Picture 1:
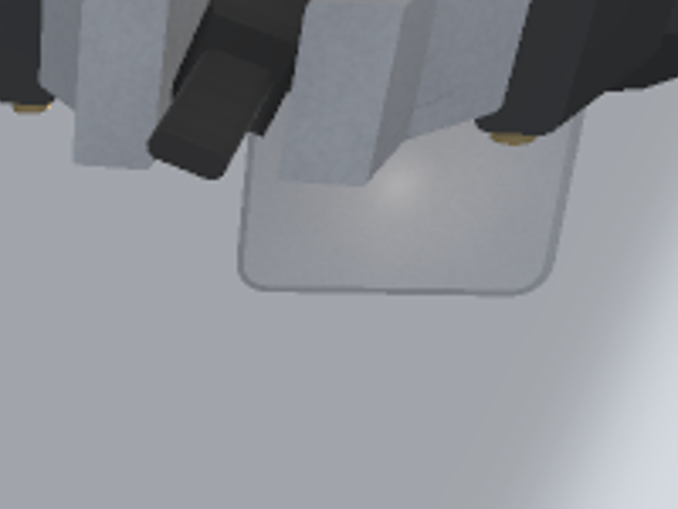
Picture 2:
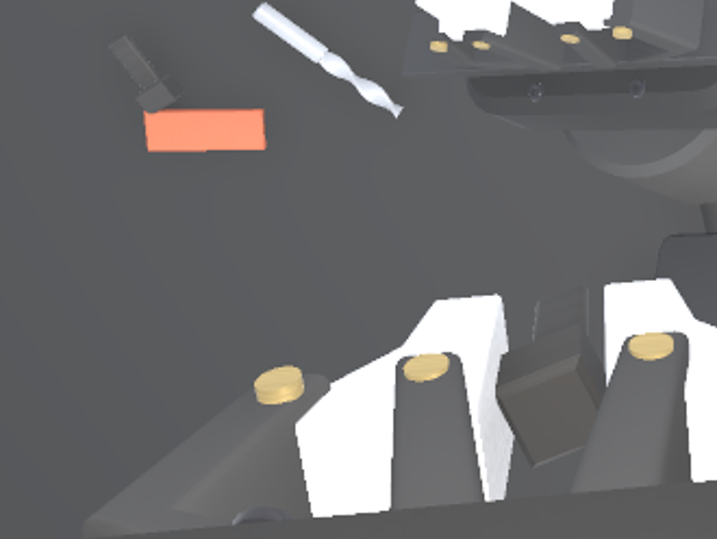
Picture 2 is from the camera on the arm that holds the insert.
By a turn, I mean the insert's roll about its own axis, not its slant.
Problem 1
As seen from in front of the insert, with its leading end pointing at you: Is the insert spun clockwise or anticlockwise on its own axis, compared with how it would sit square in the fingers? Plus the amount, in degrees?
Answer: clockwise, 18°
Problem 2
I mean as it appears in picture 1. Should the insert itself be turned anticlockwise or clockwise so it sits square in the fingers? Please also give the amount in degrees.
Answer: anticlockwise, 18°
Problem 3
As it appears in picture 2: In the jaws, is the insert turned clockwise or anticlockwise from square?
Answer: anticlockwise
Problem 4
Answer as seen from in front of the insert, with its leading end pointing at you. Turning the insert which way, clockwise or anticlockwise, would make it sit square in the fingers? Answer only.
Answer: anticlockwise
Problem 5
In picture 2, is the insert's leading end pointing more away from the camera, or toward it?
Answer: away
